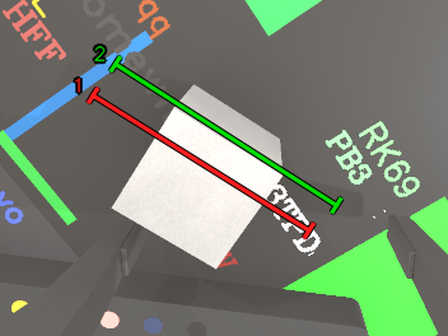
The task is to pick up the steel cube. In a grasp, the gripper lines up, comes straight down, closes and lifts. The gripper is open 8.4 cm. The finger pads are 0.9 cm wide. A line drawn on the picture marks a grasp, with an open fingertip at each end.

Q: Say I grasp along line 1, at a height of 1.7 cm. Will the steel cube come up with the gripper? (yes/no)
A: yes
